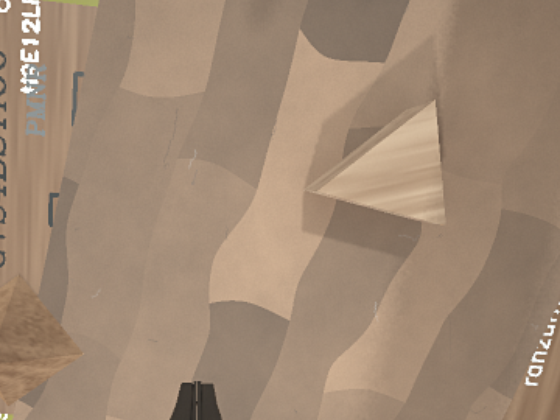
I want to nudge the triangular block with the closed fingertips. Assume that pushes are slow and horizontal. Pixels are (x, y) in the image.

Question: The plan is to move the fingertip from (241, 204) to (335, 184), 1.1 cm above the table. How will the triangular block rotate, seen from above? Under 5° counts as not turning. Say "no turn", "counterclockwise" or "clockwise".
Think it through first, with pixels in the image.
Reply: In the image, it goes mostly right.
The center of mass is at (386, 174).
The push's line passes through the center of mass.
Pushing right, through the center of mass, slides it with almost no turn.
Answer: no turn
